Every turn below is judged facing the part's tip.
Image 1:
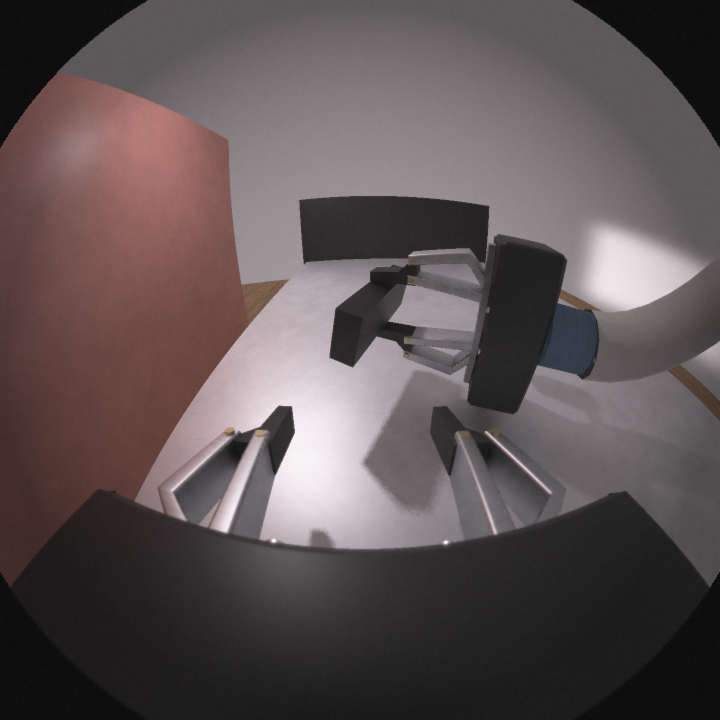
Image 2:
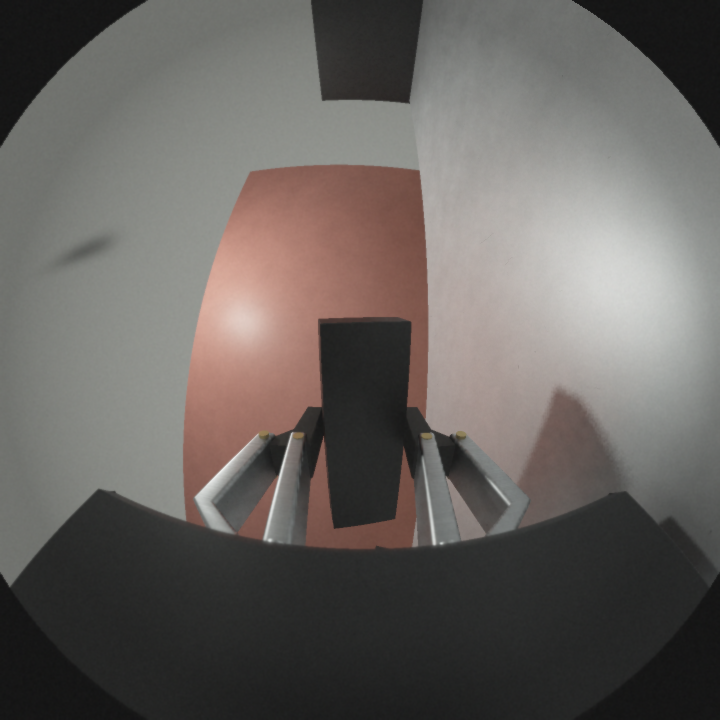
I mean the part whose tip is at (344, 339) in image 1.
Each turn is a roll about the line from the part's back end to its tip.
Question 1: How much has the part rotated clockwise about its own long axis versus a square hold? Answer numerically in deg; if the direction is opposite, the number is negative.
12
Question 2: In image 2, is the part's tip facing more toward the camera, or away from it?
Away
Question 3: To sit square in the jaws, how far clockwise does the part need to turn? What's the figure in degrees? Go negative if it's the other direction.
-12
